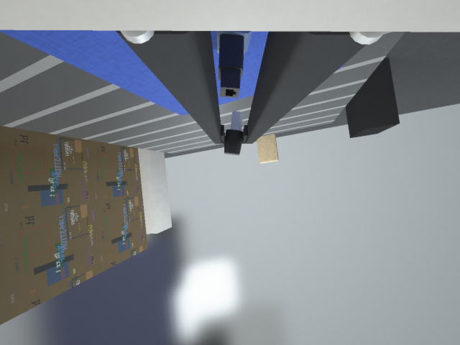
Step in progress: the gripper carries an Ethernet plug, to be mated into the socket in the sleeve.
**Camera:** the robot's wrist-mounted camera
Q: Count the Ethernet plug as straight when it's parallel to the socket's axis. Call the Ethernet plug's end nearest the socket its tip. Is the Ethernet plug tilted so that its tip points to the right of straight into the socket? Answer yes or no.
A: yes

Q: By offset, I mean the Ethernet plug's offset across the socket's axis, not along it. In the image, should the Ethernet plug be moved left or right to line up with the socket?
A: Left

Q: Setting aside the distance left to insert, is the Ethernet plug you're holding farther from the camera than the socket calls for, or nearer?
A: Nearer

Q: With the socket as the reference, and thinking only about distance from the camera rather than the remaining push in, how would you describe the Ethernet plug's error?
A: Closer to the camera than the target
